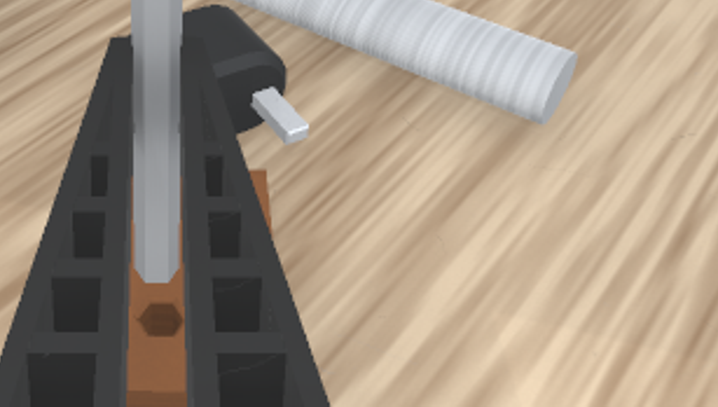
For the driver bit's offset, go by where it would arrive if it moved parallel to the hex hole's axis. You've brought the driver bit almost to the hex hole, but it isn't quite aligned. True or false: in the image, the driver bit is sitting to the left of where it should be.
True
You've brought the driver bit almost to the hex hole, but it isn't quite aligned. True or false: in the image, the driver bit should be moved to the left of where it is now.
False
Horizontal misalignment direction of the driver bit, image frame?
left
